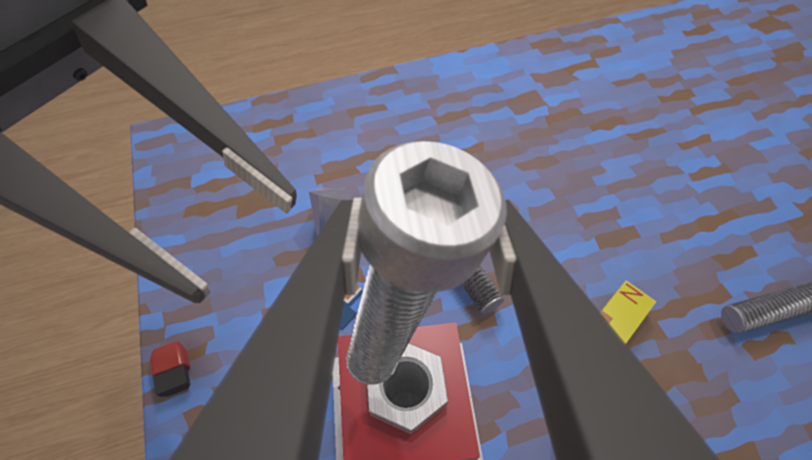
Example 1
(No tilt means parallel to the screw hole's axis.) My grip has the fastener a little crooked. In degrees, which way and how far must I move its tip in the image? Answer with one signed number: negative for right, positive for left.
-11°
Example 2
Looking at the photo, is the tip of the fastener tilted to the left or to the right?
To the left.
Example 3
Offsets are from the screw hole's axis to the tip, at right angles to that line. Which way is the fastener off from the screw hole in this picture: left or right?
left
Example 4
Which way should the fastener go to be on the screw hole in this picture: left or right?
right
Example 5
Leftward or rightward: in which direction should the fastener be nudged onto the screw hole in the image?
Rightward
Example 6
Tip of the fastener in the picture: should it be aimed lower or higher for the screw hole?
higher
